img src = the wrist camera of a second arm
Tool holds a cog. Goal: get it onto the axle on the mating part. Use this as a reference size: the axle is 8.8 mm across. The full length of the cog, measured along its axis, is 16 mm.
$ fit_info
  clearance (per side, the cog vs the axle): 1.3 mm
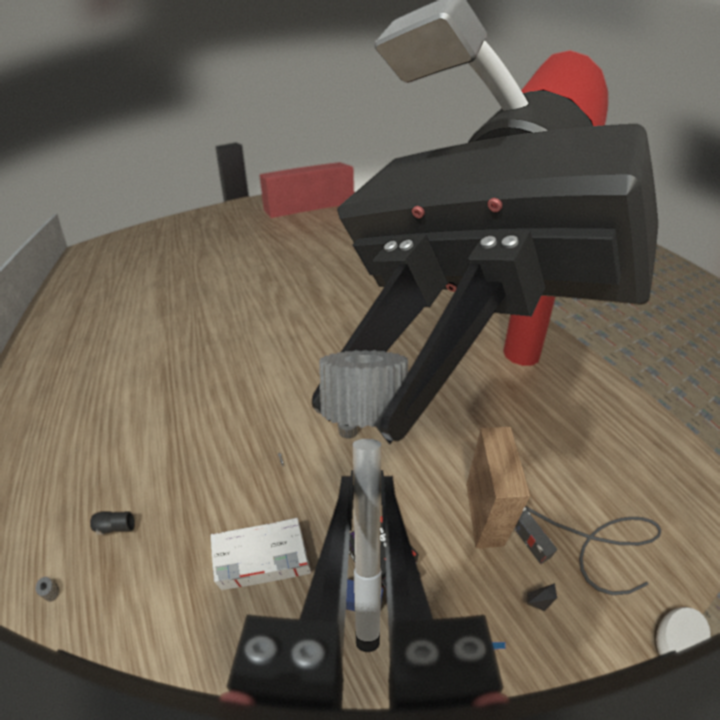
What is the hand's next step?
It's lined up and straight, so push it straight on.
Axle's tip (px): [367, 444]
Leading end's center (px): [364, 411]
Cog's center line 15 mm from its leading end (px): [363, 363]
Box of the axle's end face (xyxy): [352, 438, 381, 450]
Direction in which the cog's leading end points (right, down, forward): [0.01, 0.98, 0.21]
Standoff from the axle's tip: 10.5 mm
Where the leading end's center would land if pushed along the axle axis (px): [364, 443]
